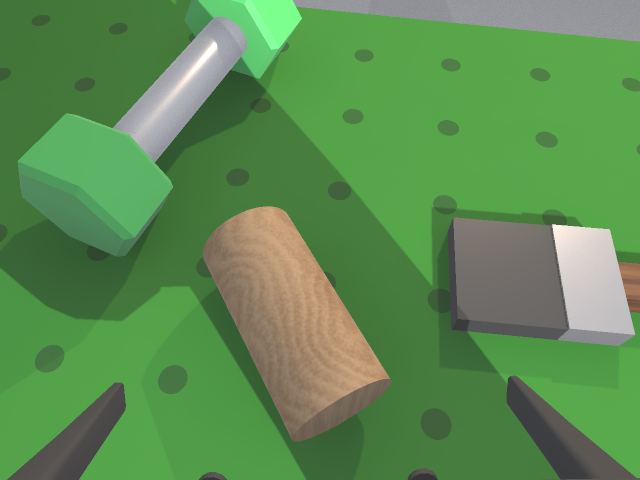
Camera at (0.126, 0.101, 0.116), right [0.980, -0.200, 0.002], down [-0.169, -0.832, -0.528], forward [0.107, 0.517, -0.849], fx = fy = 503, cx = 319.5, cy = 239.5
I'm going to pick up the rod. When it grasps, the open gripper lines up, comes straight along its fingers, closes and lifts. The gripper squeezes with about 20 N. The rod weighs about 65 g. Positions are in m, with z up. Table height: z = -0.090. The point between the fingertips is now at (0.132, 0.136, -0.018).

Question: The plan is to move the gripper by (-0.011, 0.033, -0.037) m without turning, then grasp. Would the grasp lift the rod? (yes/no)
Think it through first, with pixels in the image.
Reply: Open fingertips: (128, 336) and (410, 332)
Their height above the table: 0.035 m
Way in: clear.
The fingers overlap it by 0.012 m from their tips.
They meet a corner or a slope.
That's too steep for friction to hold.
Answer: no
